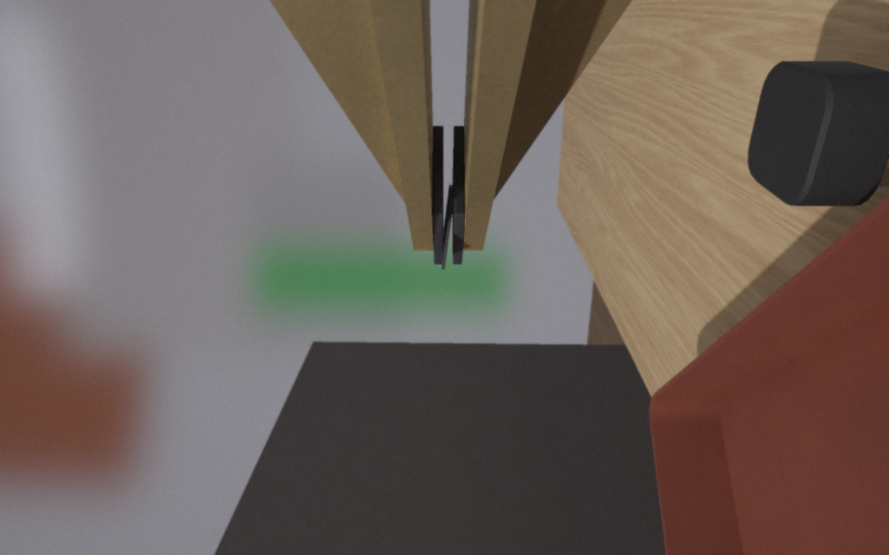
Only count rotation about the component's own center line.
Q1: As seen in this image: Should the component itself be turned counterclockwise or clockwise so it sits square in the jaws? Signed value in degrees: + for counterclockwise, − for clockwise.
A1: 7
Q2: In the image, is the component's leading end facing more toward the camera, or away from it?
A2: Away
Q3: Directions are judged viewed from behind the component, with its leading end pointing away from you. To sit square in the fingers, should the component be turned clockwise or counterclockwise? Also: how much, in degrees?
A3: Counterclockwise, 7 degrees
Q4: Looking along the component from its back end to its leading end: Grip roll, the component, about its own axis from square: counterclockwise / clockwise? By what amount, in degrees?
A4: Clockwise, 7 degrees
